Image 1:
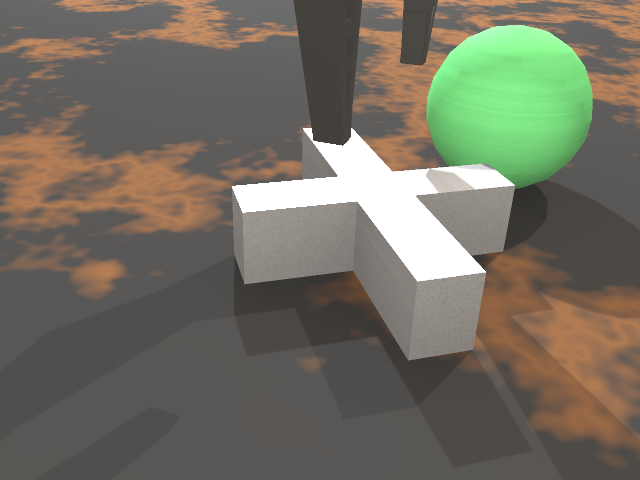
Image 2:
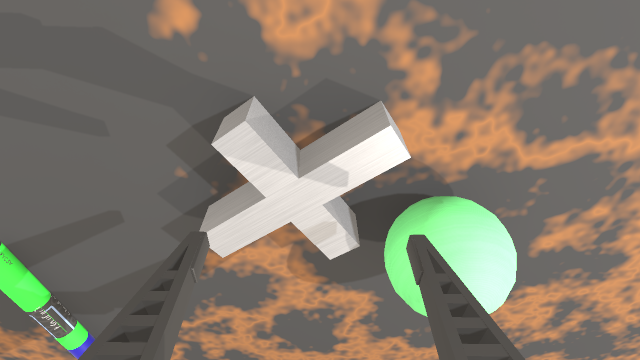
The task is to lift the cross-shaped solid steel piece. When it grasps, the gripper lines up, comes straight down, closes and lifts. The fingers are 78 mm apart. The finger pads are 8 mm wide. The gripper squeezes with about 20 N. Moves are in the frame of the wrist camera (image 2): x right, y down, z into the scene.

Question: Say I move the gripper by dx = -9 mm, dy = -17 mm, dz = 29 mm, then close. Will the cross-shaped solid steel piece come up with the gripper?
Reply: Yes.

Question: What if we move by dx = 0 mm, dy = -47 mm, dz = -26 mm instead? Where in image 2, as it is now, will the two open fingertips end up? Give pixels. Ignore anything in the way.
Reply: [180, 101] and [428, 107]

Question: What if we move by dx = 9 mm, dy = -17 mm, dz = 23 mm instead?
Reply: [244, 192] and [413, 195]

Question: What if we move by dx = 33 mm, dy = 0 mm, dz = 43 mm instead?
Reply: [299, 224] and [448, 226]

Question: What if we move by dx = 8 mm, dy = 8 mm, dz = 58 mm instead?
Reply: [257, 234] and [395, 236]

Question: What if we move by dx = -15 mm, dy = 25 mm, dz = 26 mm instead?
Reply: [194, 283] and [361, 285]

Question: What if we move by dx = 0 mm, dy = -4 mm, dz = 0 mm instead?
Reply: [208, 227] and [407, 230]

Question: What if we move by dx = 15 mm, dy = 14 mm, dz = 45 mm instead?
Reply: [265, 250] and [412, 252]
